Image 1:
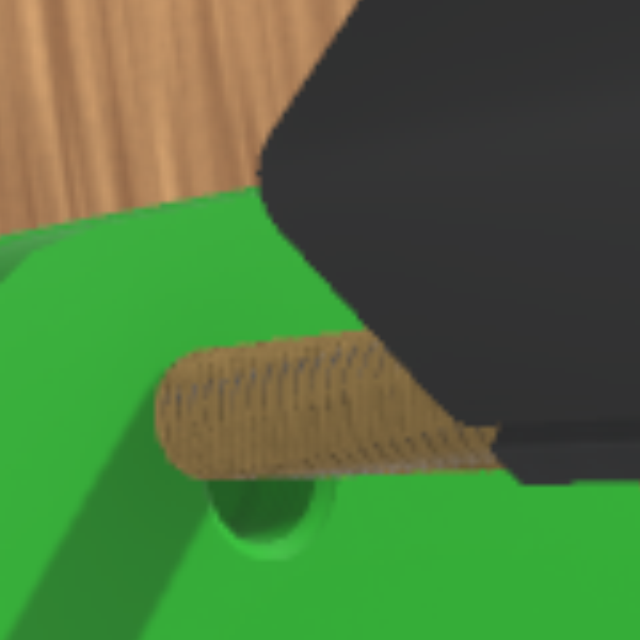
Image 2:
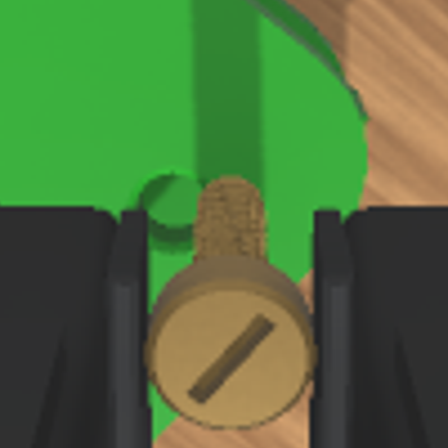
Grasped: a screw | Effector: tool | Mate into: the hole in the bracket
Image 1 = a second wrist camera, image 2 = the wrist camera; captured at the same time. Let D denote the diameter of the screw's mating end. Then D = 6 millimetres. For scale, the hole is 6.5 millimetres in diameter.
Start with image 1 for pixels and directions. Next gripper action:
Swing the screw's tail end 2° down in the image, pivoting on its tip. Shift the screw 2.7 mm down in the image and 4.3 mm away from the camera. Then guide it straight in.
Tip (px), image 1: [203, 415]
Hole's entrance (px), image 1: [273, 474]
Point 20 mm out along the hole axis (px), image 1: [596, 480]
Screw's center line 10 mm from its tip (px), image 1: [354, 403]
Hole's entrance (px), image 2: [172, 210]
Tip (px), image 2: [230, 207]
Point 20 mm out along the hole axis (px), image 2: [163, 280]
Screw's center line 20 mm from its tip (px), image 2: [230, 287]
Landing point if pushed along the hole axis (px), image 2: [230, 206]
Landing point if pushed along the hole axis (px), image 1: [199, 415]
